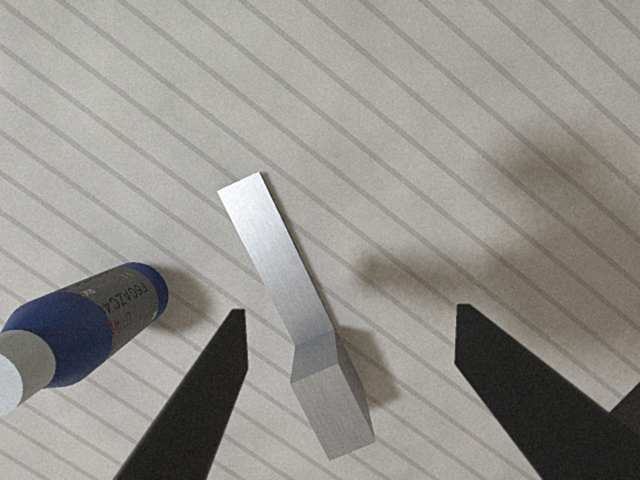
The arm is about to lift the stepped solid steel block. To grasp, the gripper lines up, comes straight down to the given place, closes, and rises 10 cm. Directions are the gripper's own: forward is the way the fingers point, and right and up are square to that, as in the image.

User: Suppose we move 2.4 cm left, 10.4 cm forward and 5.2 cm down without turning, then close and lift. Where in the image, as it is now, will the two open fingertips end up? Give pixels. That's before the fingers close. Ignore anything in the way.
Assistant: [247, 343] and [352, 341]

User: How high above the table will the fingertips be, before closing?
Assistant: 1.0 cm

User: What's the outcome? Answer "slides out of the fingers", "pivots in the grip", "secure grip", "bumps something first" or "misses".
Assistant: secure grip

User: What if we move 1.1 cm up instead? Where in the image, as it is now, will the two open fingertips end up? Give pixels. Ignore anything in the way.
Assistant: [245, 309] and [456, 304]

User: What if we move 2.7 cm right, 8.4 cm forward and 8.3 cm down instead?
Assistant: [325, 403] and [438, 400]

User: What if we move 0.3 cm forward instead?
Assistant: [249, 335] and [451, 330]

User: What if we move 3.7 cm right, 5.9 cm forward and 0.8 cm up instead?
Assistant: [343, 270] and [482, 267]

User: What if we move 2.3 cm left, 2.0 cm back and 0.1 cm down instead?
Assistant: [148, 377] and [399, 372]

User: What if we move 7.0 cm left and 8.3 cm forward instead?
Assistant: [156, 277] and [277, 275]

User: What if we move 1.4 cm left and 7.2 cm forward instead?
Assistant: [248, 280] and [376, 278]

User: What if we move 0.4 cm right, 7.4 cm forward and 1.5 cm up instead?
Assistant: [280, 253] and [409, 250]
